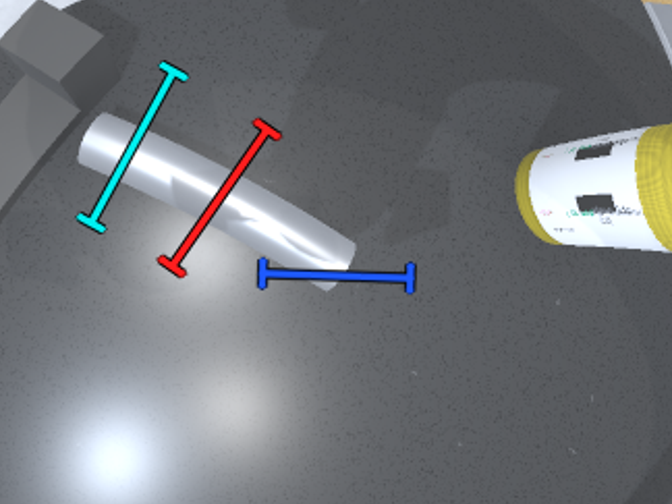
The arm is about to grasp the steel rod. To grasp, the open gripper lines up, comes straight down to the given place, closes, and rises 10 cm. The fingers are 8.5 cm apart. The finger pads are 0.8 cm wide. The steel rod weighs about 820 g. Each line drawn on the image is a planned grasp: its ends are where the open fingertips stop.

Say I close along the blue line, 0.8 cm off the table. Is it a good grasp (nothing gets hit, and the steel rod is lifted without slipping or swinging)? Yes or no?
No
